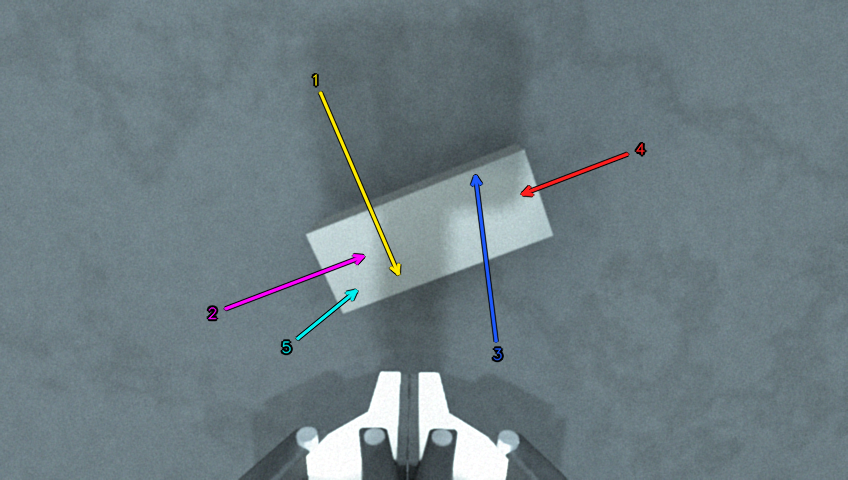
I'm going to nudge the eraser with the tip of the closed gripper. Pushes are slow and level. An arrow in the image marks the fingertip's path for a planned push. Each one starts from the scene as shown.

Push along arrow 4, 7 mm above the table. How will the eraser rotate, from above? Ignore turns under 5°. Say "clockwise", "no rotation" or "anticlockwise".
no rotation

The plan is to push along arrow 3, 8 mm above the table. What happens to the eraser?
It slides, and turns counterclockwise by about 45° (seen from above).

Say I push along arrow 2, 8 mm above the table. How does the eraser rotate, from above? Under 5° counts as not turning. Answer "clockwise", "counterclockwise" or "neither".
neither

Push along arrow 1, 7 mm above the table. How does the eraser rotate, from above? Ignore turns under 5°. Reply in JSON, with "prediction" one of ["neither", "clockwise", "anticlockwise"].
{"prediction": "anticlockwise"}
